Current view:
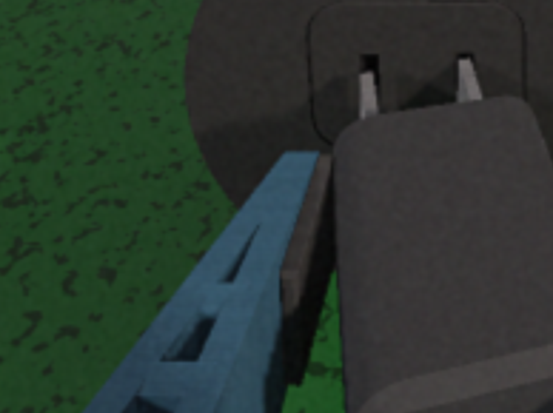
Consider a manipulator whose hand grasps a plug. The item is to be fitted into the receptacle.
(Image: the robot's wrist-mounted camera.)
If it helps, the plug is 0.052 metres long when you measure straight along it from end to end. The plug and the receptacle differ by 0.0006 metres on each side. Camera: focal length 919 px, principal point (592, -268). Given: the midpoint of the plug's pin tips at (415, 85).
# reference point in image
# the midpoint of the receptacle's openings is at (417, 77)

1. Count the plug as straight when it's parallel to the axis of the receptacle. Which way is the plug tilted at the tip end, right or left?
Left
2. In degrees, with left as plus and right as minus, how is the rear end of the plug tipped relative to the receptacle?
-15°
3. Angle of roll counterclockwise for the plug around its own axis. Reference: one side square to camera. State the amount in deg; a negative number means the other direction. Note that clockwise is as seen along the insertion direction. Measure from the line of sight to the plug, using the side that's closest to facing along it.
-10
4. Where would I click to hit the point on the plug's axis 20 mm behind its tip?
(438, 194)
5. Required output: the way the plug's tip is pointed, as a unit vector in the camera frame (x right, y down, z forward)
[-0.30, -0.26, 0.92]
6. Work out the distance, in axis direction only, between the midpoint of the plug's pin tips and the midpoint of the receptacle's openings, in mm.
1.9
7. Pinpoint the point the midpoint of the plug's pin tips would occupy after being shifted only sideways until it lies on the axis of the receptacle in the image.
(415, 86)
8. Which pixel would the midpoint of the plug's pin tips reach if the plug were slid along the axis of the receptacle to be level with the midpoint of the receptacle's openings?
(417, 76)
